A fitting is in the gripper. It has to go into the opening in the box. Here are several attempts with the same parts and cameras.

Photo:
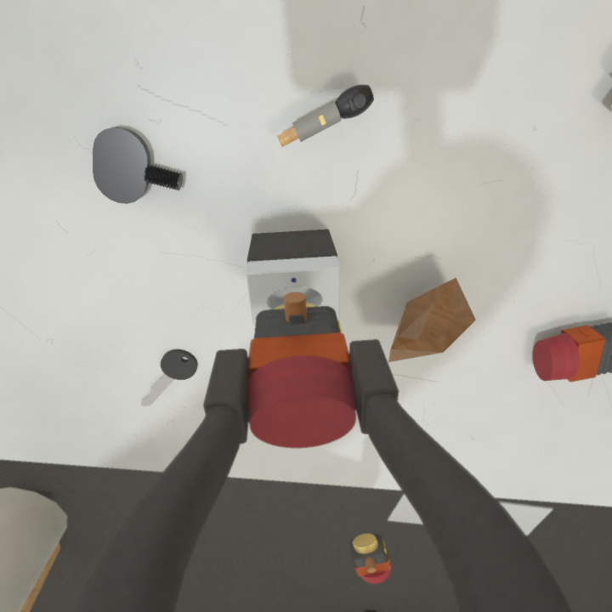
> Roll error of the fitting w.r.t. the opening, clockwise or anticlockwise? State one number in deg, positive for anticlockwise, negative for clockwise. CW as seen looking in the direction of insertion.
0

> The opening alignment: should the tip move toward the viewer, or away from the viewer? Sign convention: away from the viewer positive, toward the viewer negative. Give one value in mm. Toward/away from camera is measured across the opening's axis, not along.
0.0

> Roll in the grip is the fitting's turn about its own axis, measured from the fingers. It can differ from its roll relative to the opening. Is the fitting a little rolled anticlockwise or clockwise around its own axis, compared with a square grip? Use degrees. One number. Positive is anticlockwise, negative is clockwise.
0

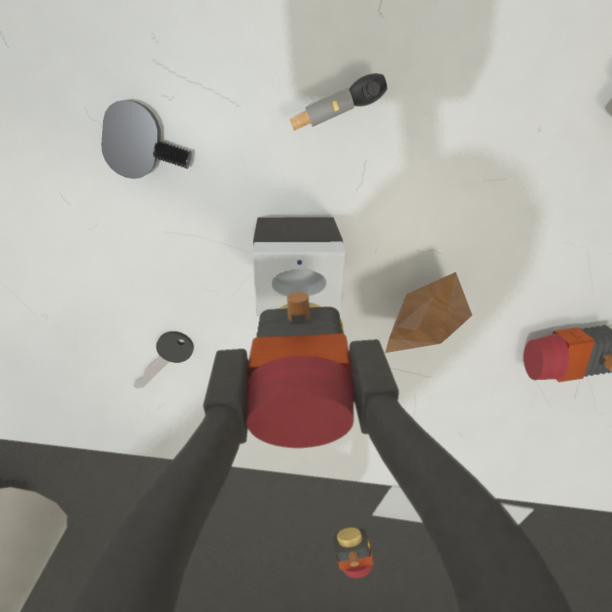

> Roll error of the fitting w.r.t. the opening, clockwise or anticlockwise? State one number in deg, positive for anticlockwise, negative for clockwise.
3

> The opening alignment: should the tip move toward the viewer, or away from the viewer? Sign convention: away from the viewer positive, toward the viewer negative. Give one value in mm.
-5.4

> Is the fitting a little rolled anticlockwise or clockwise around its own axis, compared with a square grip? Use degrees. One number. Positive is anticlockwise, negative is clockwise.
0

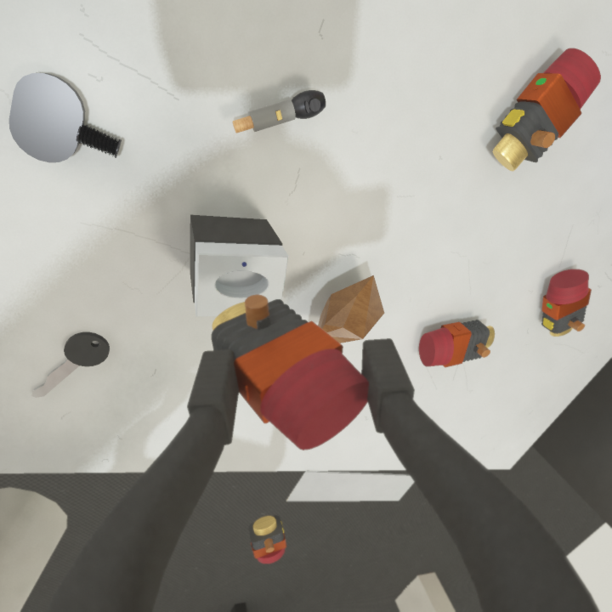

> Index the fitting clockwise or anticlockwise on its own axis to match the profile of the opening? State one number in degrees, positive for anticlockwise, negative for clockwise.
-12

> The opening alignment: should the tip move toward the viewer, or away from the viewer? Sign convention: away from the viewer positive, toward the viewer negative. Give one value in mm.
1.8

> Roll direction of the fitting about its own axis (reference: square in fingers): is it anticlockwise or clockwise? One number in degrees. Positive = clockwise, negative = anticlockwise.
3

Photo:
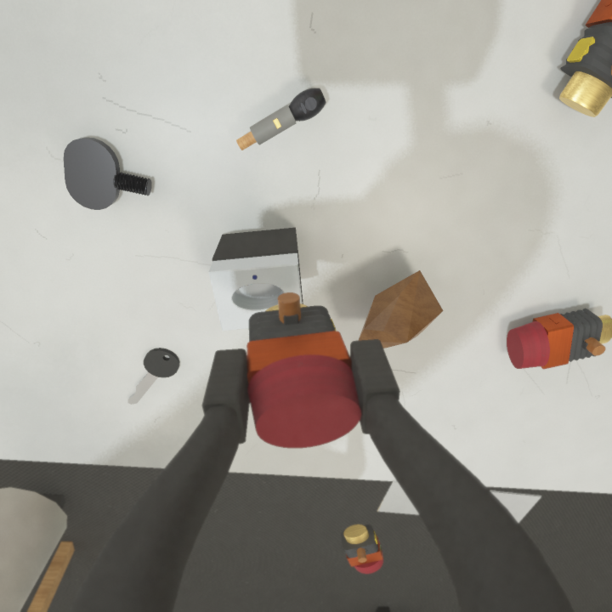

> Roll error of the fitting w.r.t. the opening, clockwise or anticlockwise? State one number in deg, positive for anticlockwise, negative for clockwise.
-2

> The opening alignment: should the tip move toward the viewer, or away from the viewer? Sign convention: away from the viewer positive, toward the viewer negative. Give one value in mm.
2.7

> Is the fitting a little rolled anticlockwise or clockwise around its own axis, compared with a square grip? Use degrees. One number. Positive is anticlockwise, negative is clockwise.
0

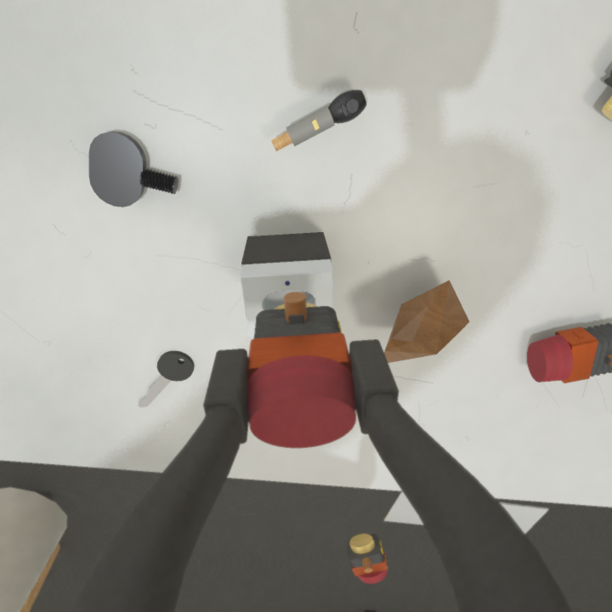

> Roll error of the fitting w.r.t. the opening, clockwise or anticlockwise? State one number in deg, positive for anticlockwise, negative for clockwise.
0

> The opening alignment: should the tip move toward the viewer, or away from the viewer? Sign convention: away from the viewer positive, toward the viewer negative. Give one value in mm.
1.6

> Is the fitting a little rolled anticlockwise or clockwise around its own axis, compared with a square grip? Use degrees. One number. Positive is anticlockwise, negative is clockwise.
0

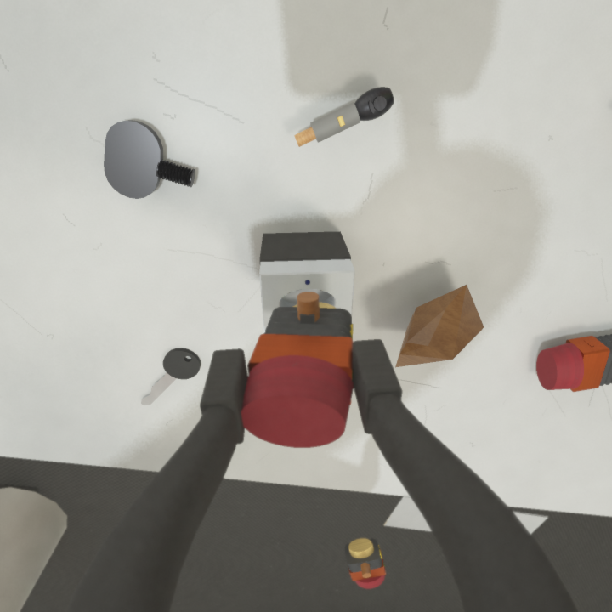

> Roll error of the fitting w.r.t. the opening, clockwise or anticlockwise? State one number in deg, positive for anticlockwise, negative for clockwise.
2

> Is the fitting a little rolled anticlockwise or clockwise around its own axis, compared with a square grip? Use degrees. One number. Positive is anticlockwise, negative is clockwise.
0

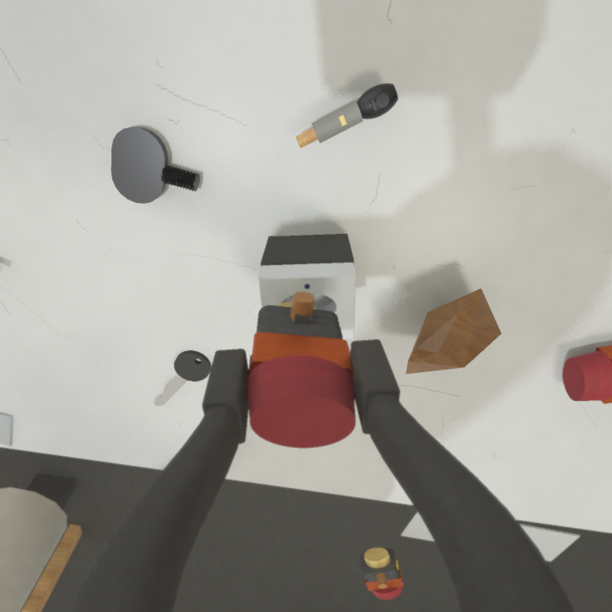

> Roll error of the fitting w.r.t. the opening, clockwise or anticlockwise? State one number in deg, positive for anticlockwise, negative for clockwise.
-11

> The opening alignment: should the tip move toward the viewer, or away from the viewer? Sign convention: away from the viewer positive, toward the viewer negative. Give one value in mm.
-0.6

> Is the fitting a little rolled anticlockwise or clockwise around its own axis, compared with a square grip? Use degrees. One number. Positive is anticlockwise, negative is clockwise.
-11

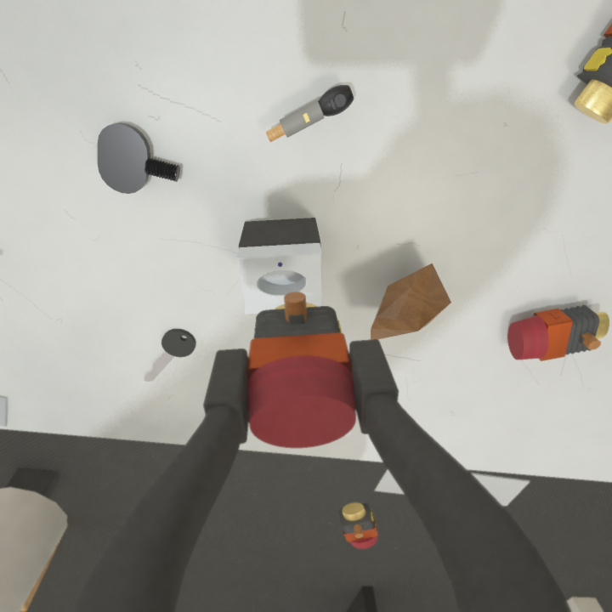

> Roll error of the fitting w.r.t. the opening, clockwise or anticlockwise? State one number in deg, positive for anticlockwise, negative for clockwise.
0

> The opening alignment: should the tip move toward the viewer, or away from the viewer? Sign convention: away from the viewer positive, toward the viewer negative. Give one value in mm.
2.2

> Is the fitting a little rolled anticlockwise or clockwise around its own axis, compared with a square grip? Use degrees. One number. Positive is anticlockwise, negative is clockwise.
0
